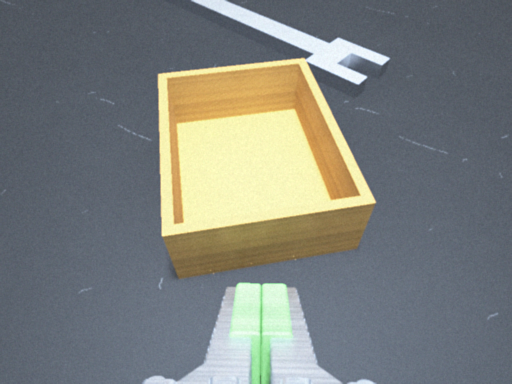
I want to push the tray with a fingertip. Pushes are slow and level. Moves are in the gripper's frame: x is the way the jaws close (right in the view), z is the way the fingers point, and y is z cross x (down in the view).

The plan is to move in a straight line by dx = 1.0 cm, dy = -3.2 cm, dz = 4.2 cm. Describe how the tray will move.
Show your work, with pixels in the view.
The push goes from (261, 312) to (284, 194).
In the view, it goes mostly up.
The center of mass is at (249, 161).
The push's line passes right of the center of mass.
Pushing up, right of the center of mass, turns it counterclockwise.
Answer: It slides, and turns counterclockwise by about 5° (seen from above).
